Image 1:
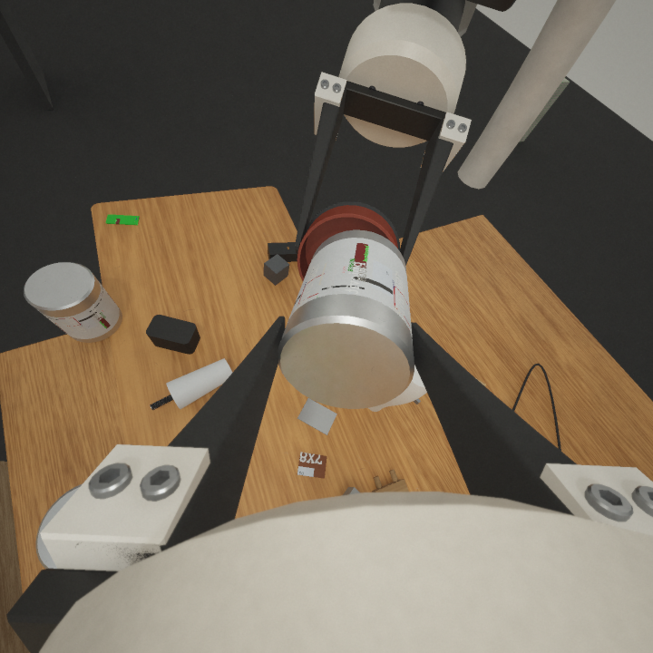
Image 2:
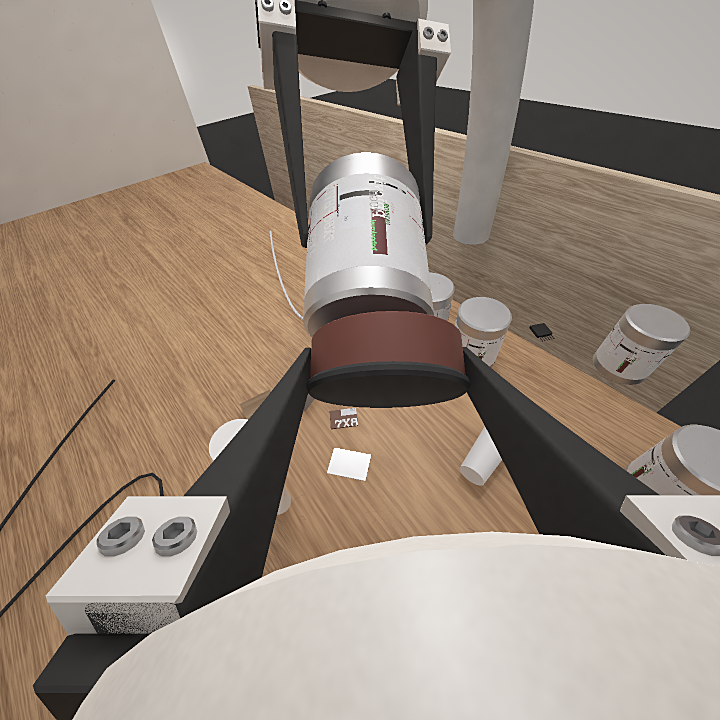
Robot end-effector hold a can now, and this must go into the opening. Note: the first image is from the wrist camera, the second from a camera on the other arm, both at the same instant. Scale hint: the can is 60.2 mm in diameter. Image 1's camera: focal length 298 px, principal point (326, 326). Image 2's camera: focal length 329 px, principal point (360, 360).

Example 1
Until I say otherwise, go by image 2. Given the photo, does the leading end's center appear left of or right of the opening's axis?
Left
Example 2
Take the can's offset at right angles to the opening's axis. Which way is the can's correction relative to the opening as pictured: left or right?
Right
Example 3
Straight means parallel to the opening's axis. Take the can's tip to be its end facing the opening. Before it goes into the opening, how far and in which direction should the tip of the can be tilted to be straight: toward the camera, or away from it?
5° away from the camera
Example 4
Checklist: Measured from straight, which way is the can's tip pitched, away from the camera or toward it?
The tip is pitched 5° toward the camera.
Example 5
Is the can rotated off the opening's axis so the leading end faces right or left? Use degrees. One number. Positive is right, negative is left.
+1
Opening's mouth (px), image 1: (346, 266)
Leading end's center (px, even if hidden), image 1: (357, 274)
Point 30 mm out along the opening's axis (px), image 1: (342, 288)
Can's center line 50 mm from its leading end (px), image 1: (349, 326)
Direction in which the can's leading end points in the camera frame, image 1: [0.15, -0.66, 0.74]
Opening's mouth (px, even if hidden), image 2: (385, 343)
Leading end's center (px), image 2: (368, 329)
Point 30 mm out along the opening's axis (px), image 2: (383, 285)
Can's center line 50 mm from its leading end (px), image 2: (365, 244)
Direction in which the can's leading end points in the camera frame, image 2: [0.02, 0.92, -0.39]
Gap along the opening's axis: 6.9 mm
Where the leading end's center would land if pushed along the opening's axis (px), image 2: (368, 343)
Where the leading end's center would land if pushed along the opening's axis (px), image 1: (357, 269)
